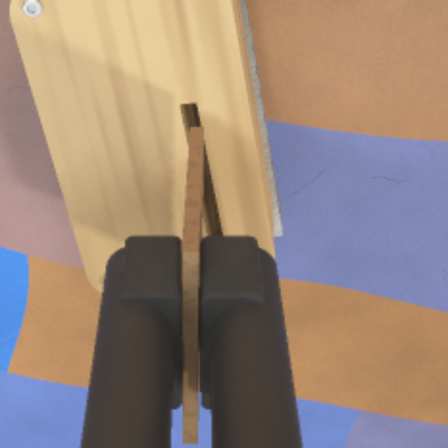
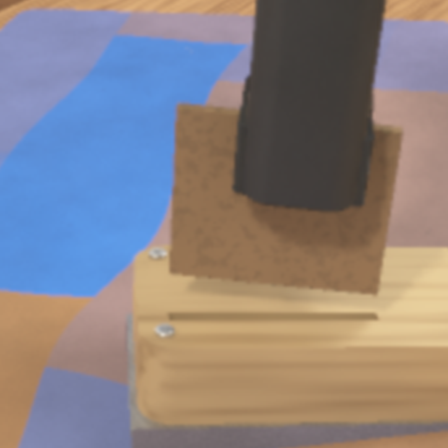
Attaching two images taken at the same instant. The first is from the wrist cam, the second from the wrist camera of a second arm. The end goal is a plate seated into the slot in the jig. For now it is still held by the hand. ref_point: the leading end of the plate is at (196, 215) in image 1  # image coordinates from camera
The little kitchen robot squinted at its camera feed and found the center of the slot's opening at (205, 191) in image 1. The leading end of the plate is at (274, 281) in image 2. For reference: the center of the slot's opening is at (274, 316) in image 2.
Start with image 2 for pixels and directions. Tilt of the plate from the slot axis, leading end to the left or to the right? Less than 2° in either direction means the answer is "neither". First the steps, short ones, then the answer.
Leading end at (274, 281)
10 mm back along its center line: (278, 240)
If it were straight, that would be at (277, 239)
The difference has a component of 0.7 px to the right
At about 4.8 px/mm, that's 0.7 / 4.8 = 0.1 mm
Its rear end leans asin(0.1 / 10) = 1° that way, so its leading end points to the left
Answer: neither
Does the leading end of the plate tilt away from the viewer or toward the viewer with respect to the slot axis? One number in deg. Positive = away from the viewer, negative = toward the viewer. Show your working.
If it were straight, the plate would be seen about 61° from end-on
It's seen about 59° from end-on
Its rear end leans 61 - 59 = 2° toward the viewer, so its leading end points away from the viewer
Answer: +2
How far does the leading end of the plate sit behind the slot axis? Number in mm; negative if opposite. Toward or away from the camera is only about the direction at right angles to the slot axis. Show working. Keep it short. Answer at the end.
Image 2: leading end at (274, 281), slot at (274, 316)
Image 1: leading end at (196, 215), slot at (205, 191)
Let g be the gap along the axis, d the offset away from image 2's camera, and s the offset to the right in image 2
s ≈ -0.8 mm
In image 2 it looks 7.3 mm out along the axis: 0.86 g + 0.51 d = 7.3
In image 1 it looks -1.5 mm across the axis (right is positive): -1.0 d - 0.07 s = -1.5
Solving: g = 7.6 mm, d = 1.6 mm
Answer: +1.6
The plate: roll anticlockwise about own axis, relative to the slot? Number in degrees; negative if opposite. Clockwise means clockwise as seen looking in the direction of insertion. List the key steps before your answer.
Across its leading end, its midline runs from (169, 271) to (377, 292)
Matched to the slot, that would run from (169, 280) to (375, 283)
So it's rolled about 10° clockwise
Answer: -10
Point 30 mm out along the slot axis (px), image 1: (197, 290)
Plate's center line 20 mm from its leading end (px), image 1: (193, 282)
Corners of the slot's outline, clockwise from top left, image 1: (179, 104), (196, 102), (230, 269), (214, 270)
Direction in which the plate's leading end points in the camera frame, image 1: [0.05, -0.42, 0.91]
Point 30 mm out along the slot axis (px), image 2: (285, 188)
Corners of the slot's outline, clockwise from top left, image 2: (168, 311), (375, 311), (379, 320), (169, 320)
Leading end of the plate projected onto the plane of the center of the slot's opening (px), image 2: (271, 312)
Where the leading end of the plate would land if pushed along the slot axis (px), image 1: (198, 193)
